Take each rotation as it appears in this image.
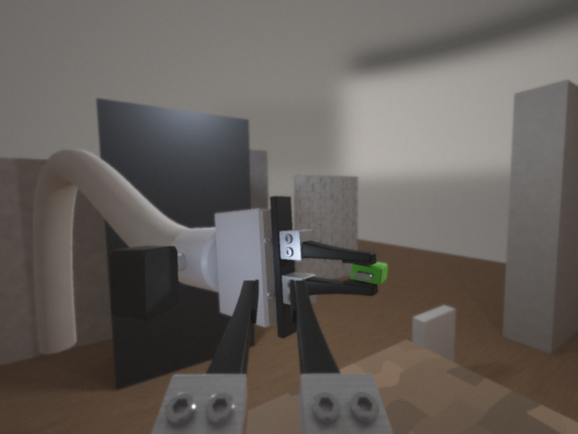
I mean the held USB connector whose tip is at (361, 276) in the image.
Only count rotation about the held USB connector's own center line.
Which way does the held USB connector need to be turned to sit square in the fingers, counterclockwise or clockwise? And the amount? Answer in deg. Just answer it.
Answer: Counterclockwise, 9 deg
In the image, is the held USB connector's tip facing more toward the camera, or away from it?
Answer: Toward
